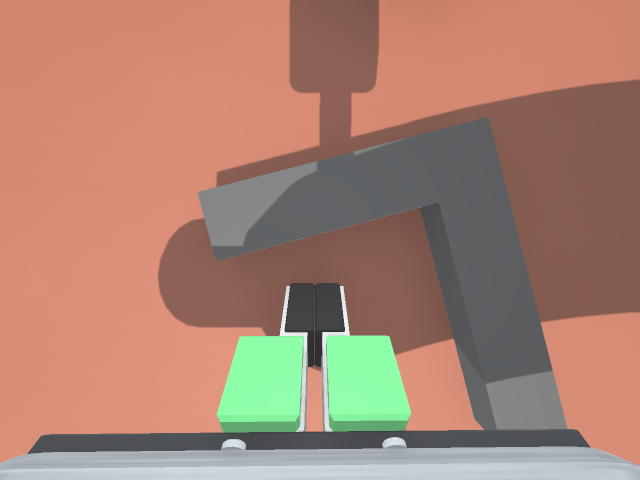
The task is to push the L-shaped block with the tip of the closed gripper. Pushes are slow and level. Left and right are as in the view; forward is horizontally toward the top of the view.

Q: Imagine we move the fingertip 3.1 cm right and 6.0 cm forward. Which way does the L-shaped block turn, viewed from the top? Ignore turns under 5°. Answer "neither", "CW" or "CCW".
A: CW

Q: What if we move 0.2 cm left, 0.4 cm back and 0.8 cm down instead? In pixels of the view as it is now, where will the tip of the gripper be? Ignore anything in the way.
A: [311, 305]

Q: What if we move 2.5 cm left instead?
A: [255, 301]

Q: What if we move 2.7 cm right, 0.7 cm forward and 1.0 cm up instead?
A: [383, 290]

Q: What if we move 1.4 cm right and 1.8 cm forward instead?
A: [346, 259]
